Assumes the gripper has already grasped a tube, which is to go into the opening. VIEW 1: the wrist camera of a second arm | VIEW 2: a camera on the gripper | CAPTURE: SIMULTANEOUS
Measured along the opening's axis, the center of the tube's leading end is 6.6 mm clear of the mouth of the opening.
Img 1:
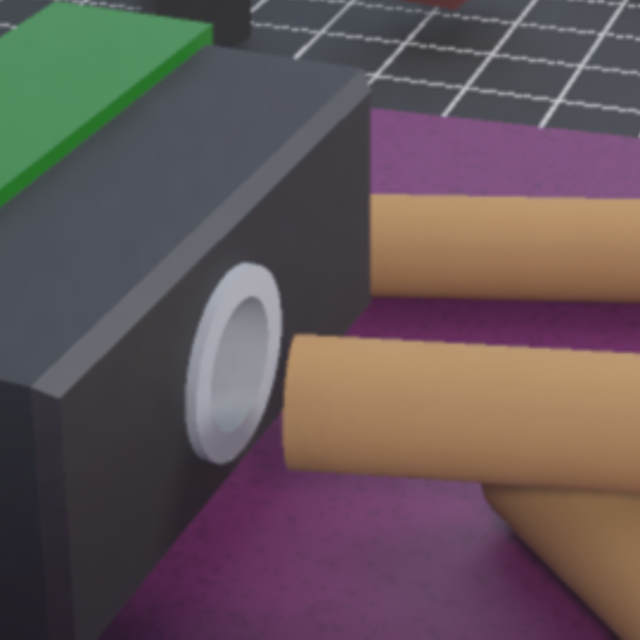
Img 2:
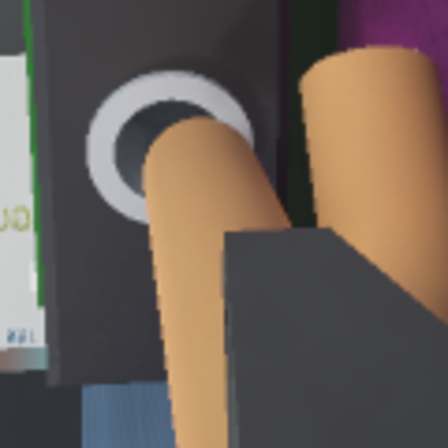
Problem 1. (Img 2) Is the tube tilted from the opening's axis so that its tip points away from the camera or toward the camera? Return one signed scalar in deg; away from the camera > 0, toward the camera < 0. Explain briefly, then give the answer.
Tip at (200, 175)
30 mm back along its center line: (222, 244)
If it were straight, that would be at (226, 311)
The difference has a component of 61.6 px toward the camera
At about 7.96 px/mm, that's 61.6 / 7.96 = 7.7 mm
Its rear end leans asin(7.7 / 30) = 15° that way, so its tip points away from the camera
Final answer: 15
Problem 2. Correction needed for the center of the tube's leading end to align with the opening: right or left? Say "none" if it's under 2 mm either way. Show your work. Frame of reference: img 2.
Tip at (200, 175), opening at (170, 152)
Gap along the axis ≈ 6.6 mm
Pushed straight in, it lands at (196, 151)
Its miss has a component of 25.3 px right
Scale that way ≈ 7.3 px/mm
Offset = 25.3 / 7.3 = 3.5 mm
Final answer: Left
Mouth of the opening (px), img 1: (240, 364)
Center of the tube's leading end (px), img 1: (293, 402)
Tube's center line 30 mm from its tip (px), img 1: (559, 418)
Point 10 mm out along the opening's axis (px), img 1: (320, 381)
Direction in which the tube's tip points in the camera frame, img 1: [-0.99, -0.03, 0.16]
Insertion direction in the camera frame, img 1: [-0.91, -0.14, 0.38]
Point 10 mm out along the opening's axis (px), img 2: (176, 189)
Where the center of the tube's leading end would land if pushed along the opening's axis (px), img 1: (241, 390)
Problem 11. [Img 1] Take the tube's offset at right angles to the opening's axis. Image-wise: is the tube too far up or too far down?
Too far down
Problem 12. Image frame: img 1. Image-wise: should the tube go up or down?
Up
